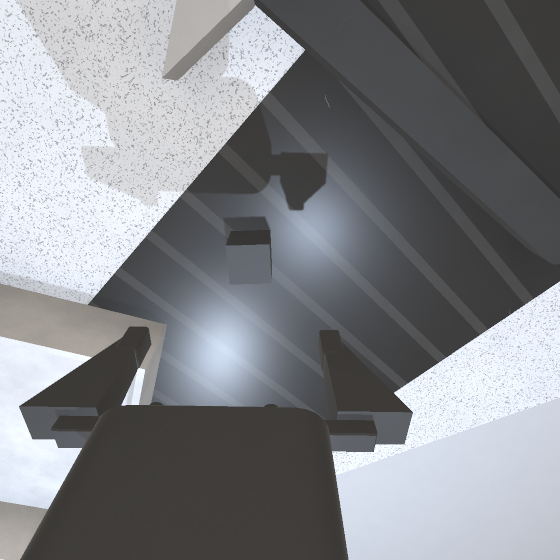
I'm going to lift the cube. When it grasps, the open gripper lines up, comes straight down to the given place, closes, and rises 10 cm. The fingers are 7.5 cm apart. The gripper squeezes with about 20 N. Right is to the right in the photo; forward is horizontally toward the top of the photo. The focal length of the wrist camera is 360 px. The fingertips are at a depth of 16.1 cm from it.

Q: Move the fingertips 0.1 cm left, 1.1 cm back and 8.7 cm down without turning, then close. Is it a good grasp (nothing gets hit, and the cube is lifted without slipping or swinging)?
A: Yes
